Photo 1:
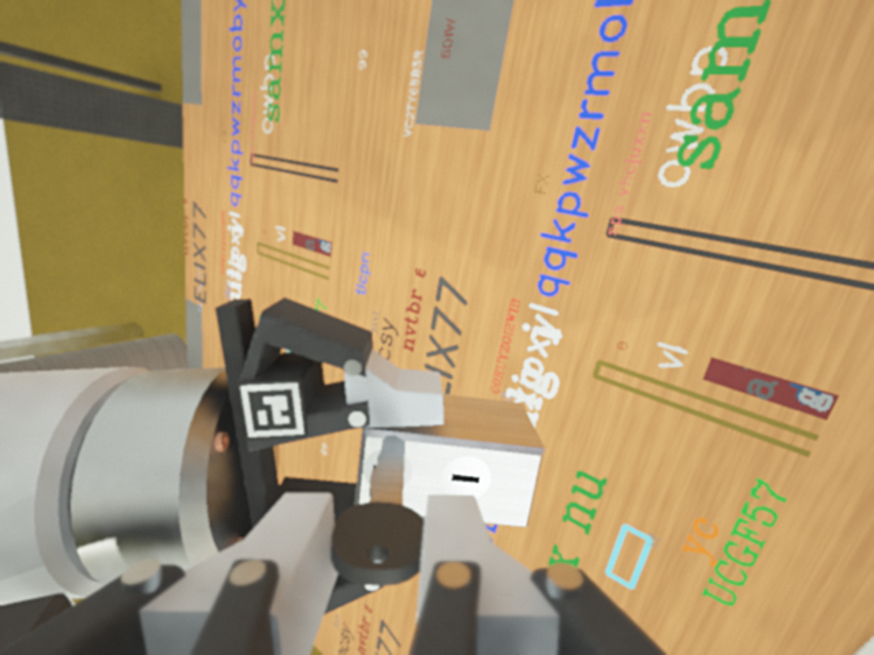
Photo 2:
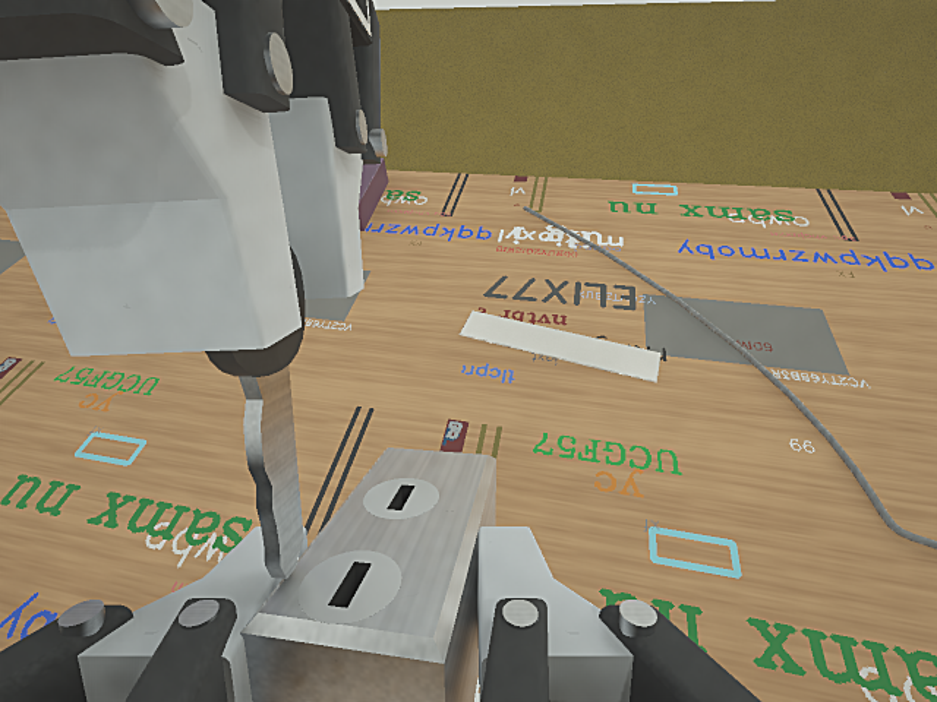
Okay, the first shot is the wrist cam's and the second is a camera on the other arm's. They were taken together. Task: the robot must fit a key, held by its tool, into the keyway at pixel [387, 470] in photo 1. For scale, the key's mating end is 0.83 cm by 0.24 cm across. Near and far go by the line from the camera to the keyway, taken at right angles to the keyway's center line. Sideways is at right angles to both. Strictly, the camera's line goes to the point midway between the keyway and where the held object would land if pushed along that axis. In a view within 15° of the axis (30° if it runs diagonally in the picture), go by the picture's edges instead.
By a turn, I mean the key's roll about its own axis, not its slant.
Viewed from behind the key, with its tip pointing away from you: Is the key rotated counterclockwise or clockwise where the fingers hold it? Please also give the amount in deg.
clockwise, 7°
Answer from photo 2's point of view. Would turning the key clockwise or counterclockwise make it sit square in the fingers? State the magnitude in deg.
counterclockwise, 7°
